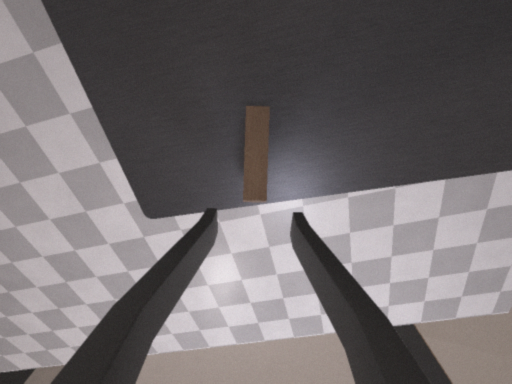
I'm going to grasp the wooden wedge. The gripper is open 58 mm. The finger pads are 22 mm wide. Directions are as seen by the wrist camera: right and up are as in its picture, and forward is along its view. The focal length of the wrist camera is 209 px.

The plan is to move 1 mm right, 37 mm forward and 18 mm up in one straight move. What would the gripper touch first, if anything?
Nothing

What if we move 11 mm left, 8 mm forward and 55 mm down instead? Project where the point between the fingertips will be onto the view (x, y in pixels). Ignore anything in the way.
(240, 286)

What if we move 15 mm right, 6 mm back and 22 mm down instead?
(273, 251)

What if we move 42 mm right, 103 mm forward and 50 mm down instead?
(287, 249)

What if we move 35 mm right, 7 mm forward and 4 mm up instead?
(297, 216)

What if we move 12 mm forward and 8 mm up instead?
(254, 210)

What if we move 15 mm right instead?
(273, 222)

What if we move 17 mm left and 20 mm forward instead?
(235, 219)

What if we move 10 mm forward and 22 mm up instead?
(254, 194)
